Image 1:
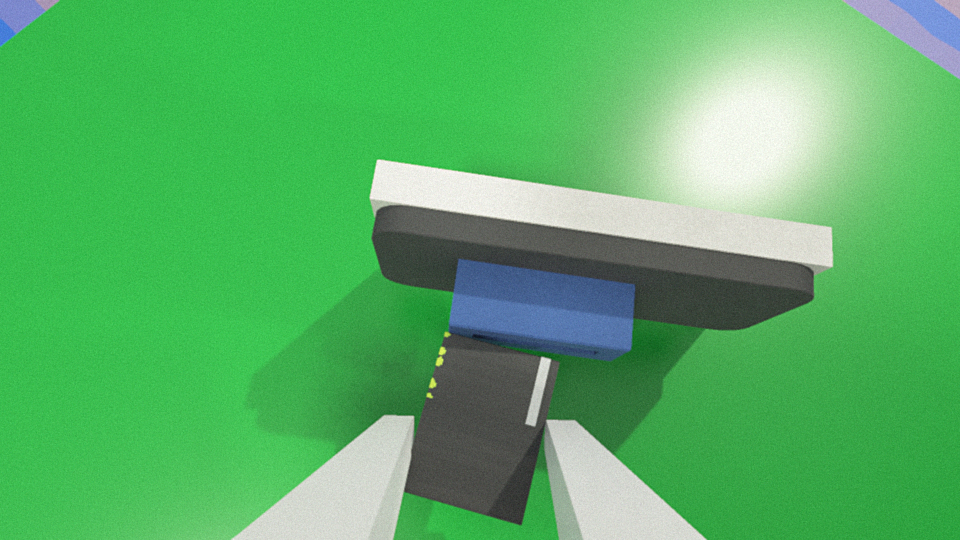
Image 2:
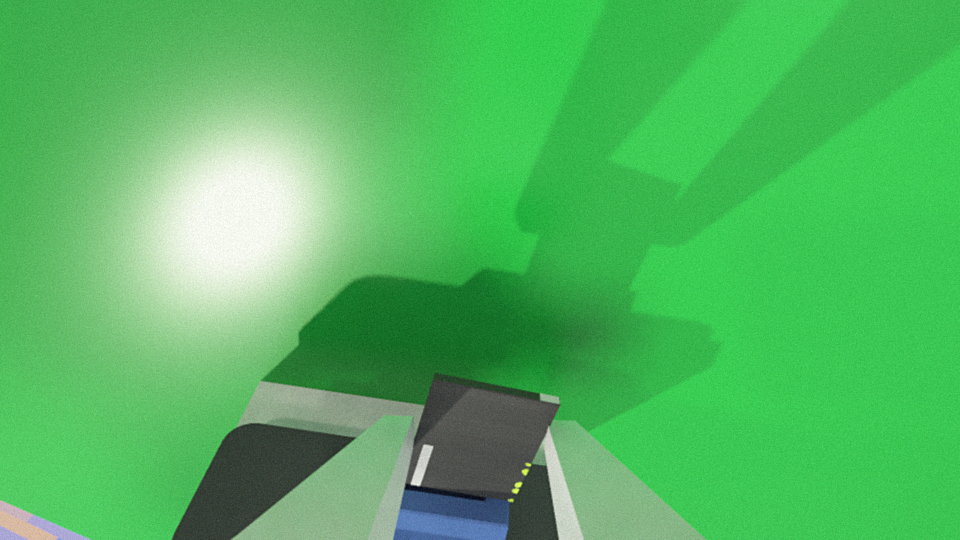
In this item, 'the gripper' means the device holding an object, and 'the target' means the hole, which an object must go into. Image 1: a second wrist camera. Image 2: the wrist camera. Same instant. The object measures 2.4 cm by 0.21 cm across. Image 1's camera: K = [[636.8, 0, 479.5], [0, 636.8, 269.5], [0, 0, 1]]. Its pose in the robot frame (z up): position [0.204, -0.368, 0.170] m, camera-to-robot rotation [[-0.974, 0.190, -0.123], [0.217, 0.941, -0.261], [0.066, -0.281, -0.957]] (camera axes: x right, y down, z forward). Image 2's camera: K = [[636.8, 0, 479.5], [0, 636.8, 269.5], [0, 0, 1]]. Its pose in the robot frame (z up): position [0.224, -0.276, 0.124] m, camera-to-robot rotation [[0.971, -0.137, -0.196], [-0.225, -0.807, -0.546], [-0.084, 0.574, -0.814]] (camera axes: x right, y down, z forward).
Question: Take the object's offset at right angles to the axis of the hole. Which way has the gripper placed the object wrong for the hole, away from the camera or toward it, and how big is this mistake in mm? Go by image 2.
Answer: Toward the camera, 1 mm.

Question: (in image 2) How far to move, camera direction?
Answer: 1 mm away from the camera.

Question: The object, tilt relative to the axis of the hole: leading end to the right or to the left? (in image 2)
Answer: Left

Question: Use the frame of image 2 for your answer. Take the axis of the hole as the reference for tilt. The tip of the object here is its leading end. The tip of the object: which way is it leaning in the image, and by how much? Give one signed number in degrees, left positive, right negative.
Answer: 8°

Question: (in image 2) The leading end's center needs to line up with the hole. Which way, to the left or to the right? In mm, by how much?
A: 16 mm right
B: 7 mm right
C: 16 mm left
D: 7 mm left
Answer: D

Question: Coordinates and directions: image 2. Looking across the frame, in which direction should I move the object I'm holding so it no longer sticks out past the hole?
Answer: To the left.

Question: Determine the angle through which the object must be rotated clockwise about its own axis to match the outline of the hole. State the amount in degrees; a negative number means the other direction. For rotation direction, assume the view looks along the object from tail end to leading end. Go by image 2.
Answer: +4

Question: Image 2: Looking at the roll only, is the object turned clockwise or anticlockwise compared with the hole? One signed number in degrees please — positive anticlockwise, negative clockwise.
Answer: +4
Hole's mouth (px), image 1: (534, 344)
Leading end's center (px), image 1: (502, 347)
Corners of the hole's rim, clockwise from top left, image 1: (473, 333), (599, 351), (594, 355), (471, 337)
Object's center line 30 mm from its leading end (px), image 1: (462, 497)
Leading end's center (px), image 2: (458, 488)
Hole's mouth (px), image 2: (426, 484)
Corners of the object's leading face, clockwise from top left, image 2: (403, 474), (512, 493), (512, 502), (402, 483)
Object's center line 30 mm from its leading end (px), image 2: (495, 395)
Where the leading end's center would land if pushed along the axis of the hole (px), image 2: (457, 493)
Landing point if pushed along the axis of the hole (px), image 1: (503, 339)
